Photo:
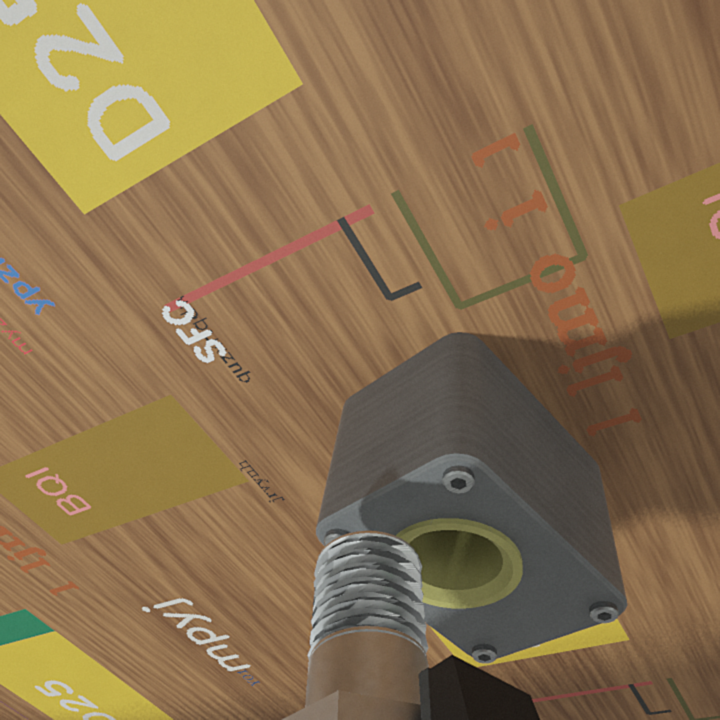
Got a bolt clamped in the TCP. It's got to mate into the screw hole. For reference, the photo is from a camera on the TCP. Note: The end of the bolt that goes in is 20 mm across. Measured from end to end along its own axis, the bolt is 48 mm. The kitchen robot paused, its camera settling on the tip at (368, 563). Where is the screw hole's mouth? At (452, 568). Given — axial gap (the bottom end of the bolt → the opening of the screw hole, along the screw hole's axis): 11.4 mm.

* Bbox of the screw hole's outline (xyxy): [403, 536, 503, 597]
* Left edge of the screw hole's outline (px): (403, 563)
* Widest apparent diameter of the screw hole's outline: 100 px
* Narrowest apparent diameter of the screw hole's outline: 61 px
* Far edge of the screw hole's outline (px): (448, 597)
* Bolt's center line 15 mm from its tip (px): (368, 635)
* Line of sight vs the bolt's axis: 50.8°
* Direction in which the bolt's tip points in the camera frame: [0.00, -0.57, 0.82]
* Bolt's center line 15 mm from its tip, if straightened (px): (358, 637)
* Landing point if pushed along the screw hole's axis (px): (375, 516)
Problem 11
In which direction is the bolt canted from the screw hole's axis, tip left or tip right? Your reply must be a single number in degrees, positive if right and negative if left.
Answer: -6.6
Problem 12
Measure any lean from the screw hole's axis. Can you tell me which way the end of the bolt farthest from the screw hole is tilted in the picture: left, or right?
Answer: Right
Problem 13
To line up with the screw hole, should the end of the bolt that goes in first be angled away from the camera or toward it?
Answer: toward
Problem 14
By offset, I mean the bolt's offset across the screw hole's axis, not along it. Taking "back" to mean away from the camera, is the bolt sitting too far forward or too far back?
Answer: too far forward
